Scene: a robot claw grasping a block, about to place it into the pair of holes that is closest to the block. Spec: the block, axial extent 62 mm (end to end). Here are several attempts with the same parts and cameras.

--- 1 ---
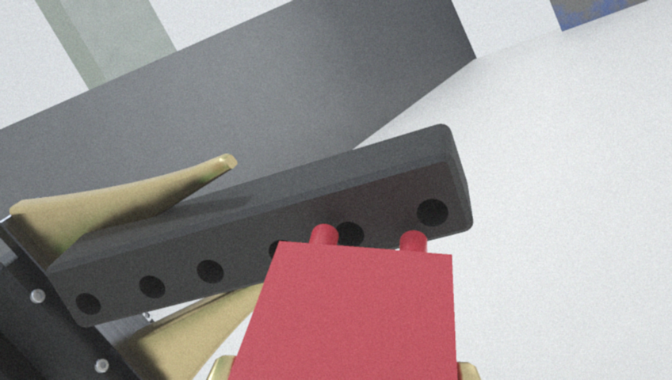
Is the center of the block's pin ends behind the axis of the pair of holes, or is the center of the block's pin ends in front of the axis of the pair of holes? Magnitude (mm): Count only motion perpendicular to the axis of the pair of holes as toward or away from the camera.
2.8 mm behind
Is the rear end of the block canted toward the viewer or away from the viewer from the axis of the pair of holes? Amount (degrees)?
6 degrees away
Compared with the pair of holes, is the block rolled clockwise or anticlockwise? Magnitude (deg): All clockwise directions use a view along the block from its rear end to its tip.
21 degrees clockwise
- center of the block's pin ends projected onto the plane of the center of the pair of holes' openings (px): (370,230)
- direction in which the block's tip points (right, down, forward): [0.14, -0.51, 0.85]

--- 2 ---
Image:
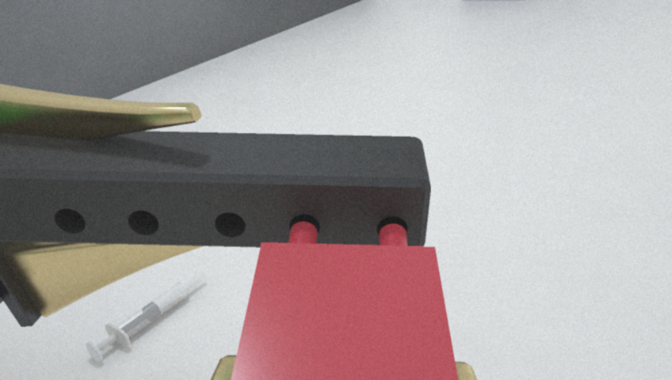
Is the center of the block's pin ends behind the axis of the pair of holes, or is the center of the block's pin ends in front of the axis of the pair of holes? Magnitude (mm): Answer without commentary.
0.0 mm
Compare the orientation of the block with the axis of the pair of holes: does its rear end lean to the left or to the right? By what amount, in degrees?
0 degrees
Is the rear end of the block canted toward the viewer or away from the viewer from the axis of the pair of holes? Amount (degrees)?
0 degrees
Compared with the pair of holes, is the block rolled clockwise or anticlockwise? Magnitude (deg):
0 degrees
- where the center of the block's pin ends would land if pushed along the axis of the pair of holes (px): (348,227)
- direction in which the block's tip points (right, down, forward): [0.03, -0.54, 0.84]

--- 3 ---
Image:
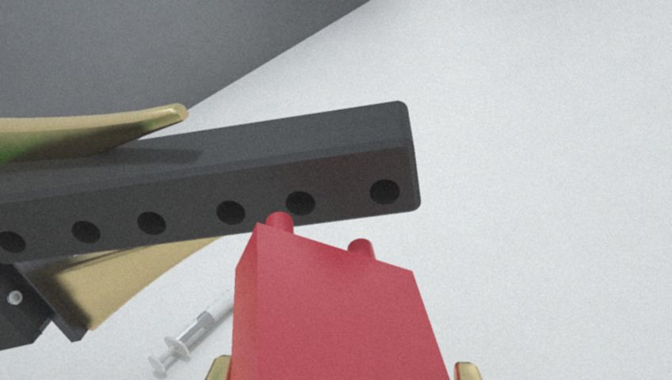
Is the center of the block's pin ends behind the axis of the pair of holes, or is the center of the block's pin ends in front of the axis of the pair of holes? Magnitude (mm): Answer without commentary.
5.6 mm behind
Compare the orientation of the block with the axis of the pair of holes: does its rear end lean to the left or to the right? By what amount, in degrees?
8 degrees right
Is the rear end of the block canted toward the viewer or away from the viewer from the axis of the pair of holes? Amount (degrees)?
1 degree toward
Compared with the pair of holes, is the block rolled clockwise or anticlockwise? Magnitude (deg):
36 degrees clockwise
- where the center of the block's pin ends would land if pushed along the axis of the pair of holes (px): (322,213)
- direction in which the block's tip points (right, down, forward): [-0.11, -0.52, 0.85]

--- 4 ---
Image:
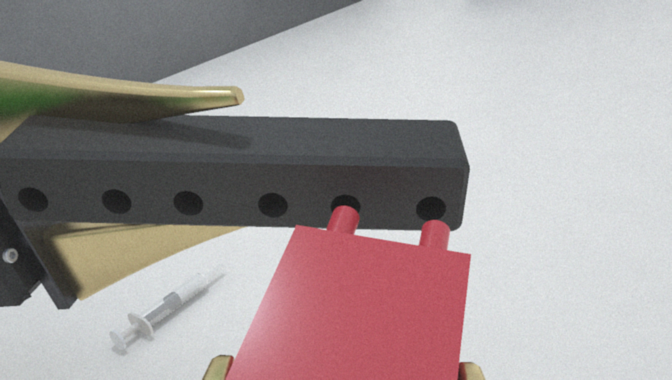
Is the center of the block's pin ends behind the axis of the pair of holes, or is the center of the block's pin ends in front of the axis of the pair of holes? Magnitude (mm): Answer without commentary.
2.5 mm in front
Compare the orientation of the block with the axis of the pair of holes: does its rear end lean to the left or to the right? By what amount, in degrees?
13 degrees left
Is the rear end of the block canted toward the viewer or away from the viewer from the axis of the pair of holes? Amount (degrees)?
4 degrees away
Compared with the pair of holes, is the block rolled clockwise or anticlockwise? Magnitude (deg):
0 degrees
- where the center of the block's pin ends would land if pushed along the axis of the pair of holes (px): (389,200)
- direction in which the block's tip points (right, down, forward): [0.25, -0.60, 0.76]

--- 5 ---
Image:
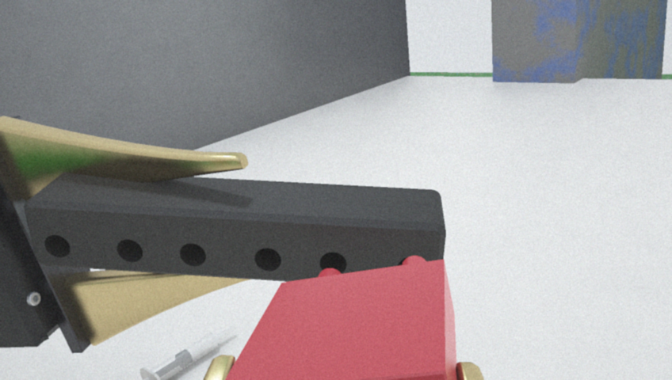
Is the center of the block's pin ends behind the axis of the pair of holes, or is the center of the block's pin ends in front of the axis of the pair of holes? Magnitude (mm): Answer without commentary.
7.7 mm in front
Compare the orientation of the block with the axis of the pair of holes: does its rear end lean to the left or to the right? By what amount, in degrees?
4 degrees left
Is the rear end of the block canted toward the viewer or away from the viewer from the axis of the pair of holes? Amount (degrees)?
8 degrees toward
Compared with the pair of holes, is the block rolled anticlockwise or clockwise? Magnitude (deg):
15 degrees anticlockwise
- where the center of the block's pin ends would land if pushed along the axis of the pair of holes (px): (374,244)
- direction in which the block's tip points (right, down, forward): [0.16, -0.29, 0.94]

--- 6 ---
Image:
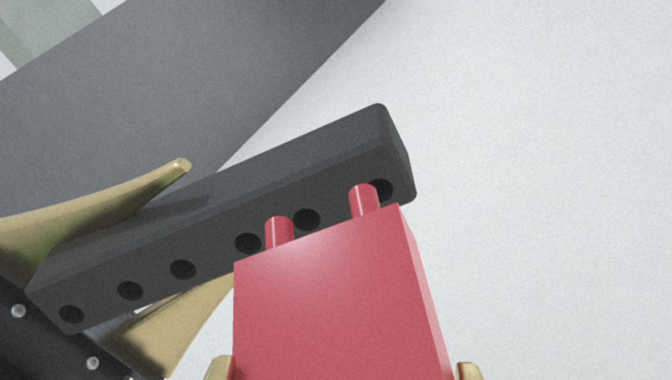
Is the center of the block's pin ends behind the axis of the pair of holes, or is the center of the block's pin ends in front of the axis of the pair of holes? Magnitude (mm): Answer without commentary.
11.3 mm in front
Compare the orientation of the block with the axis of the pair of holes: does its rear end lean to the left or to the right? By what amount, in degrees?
6 degrees right
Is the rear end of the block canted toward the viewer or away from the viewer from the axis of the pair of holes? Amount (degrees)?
11 degrees away
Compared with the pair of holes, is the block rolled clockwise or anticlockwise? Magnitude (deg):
2 degrees clockwise
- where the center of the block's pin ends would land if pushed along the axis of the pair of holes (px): (321,172)
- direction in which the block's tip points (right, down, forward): [-0.11, -0.68, 0.72]

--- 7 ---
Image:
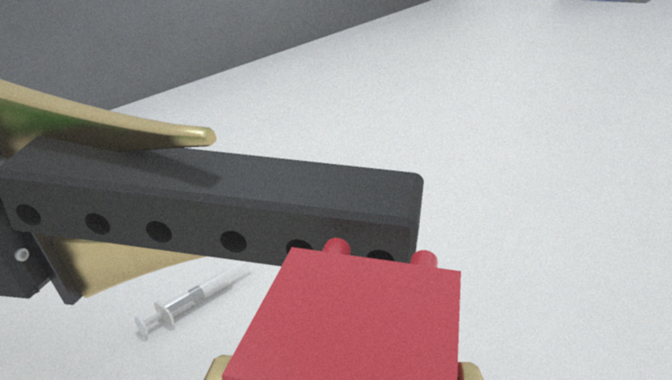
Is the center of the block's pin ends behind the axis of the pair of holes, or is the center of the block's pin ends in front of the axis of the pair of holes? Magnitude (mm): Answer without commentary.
9.1 mm in front
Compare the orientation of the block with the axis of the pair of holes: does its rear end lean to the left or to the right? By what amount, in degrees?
2 degrees left
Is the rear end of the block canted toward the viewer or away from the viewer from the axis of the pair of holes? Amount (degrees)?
9 degrees toward
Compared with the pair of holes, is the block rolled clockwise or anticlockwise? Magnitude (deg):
0 degrees
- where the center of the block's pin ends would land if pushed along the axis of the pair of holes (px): (383,241)
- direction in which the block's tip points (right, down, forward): [0.20, -0.41, 0.89]

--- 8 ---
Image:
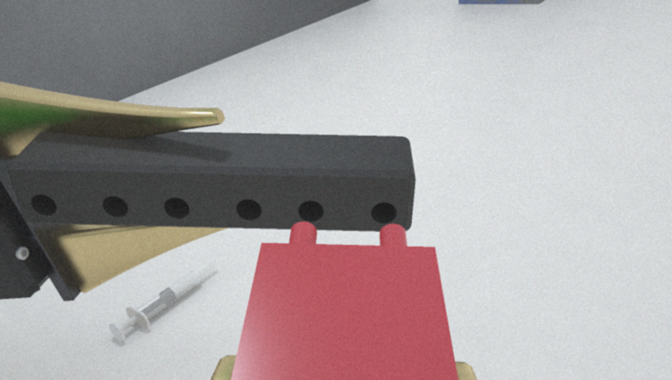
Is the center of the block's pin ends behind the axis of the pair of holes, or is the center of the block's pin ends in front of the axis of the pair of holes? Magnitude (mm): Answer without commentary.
15.0 mm in front
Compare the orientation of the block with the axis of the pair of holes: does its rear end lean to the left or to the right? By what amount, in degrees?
0 degrees
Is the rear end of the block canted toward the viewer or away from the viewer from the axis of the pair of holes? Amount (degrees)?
0 degrees
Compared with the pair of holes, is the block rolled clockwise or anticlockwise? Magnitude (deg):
0 degrees
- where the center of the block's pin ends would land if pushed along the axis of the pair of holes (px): (349,172)
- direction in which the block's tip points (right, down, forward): [0.03, -0.54, 0.84]
